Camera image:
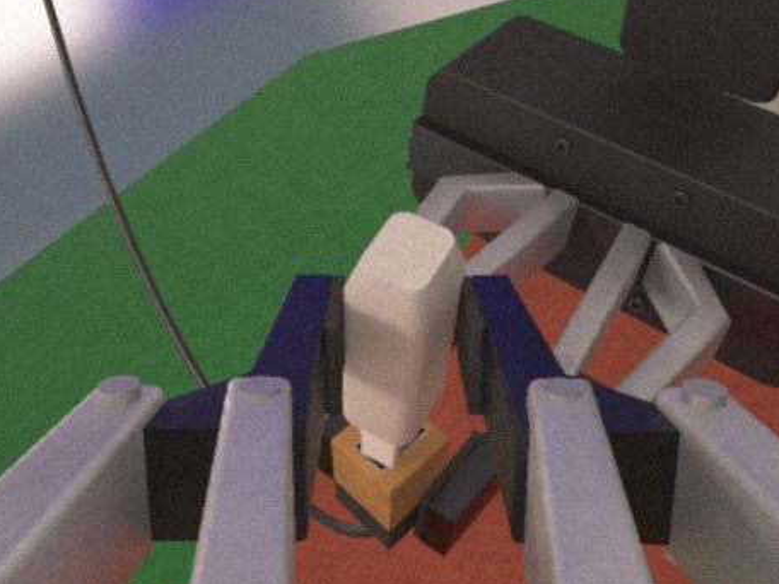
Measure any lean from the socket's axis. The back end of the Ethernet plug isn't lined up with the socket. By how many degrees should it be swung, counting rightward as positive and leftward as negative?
-2°

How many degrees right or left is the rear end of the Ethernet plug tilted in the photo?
2° right.

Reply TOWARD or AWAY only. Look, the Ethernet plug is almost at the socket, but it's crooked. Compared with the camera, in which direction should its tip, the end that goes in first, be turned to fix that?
TOWARD

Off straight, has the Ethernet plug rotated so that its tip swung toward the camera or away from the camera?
Away from the camera

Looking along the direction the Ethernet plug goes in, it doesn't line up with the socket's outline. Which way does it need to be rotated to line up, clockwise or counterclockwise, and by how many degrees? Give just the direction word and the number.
clockwise 16

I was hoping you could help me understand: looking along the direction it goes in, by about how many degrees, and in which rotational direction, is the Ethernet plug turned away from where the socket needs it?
16° counterclockwise

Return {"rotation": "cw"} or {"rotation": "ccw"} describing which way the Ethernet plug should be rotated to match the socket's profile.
{"rotation": "cw"}
